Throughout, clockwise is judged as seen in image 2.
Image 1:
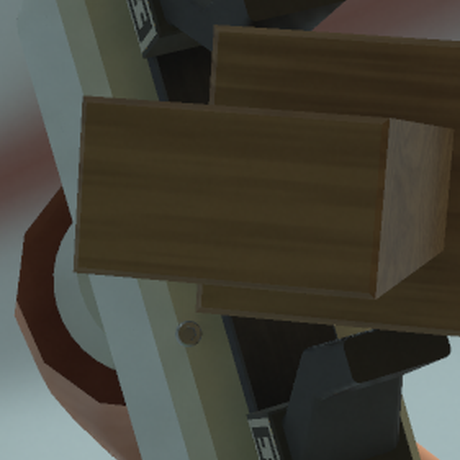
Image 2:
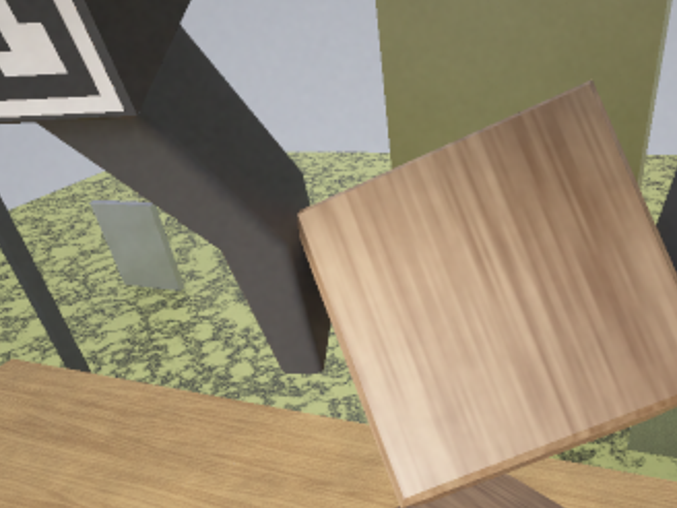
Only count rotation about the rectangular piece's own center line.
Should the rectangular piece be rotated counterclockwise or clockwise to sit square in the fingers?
clockwise
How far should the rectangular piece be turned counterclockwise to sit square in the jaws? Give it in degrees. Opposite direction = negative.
-21
